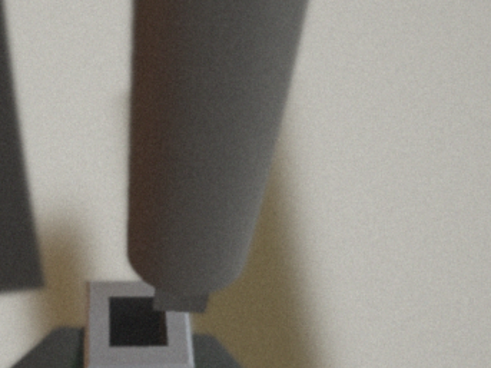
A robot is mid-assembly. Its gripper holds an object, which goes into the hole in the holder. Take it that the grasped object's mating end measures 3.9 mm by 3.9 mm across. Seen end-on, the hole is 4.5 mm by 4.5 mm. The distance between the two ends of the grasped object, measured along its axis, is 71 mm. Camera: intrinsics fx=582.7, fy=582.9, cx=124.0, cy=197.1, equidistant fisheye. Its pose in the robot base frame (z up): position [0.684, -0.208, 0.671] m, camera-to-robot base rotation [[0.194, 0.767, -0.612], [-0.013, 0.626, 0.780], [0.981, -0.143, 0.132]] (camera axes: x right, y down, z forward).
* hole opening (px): [137, 321]
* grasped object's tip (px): [180, 291]
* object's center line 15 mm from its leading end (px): [200, 152]
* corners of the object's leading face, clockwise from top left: [156, 267], [205, 271], [204, 315], [152, 311]
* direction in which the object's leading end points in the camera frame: [0.00, 0.65, 0.76]
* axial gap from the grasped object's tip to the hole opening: 3.5 mm
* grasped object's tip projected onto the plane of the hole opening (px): [175, 313]

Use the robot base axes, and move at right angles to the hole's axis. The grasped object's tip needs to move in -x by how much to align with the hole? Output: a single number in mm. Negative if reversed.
-0.1

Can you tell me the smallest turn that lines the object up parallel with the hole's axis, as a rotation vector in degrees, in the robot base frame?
[-1, 0, 0]

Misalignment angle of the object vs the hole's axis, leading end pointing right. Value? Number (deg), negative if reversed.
+1

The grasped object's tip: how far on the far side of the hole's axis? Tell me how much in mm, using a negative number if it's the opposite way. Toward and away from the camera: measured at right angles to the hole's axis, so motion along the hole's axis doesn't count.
+1.2

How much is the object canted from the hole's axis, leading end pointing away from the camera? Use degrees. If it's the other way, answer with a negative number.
+1

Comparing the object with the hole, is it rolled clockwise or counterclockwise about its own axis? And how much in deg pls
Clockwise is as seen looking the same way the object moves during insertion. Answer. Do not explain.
7° clockwise

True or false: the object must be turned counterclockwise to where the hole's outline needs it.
True

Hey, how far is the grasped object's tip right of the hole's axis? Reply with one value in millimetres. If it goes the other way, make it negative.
+3.0

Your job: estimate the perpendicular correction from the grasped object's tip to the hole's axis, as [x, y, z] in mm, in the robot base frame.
[0.1, -0.1, -3.2]
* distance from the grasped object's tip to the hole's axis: 3.2 mm
